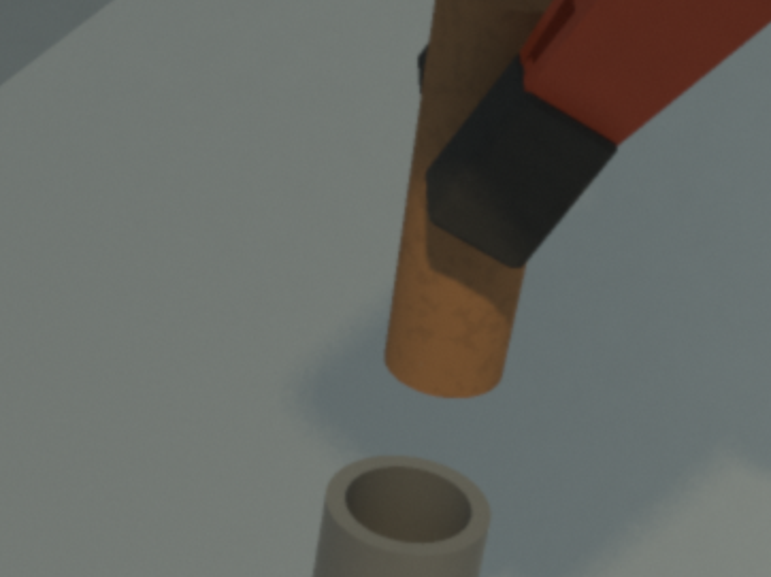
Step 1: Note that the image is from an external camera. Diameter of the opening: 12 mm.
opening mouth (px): x=408, y=504
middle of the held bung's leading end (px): x=443, y=364
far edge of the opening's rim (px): x=415, y=468
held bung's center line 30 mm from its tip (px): x=494, y=78
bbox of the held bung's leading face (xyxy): [384, 330, 502, 398]
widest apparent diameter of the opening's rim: 128 px
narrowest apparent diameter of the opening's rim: 74 px
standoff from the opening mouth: 14.4 mm
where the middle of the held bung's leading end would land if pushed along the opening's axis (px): x=420, y=489

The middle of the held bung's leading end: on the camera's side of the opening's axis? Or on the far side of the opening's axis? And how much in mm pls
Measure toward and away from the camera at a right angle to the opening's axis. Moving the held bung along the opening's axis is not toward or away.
far side, 2.7 mm
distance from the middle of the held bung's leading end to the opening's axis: 2.9 mm
